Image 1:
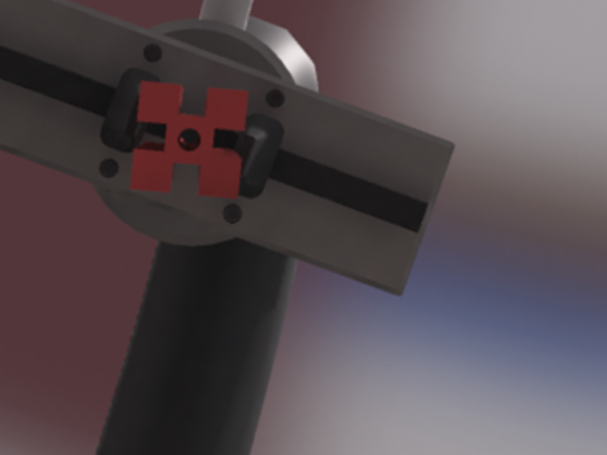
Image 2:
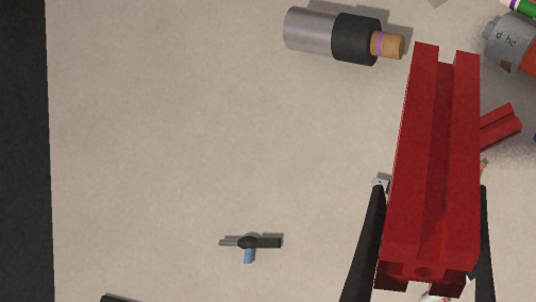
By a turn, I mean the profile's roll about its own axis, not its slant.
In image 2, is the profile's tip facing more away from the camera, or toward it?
away
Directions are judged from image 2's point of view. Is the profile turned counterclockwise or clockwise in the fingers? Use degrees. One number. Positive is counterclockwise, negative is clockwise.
-15
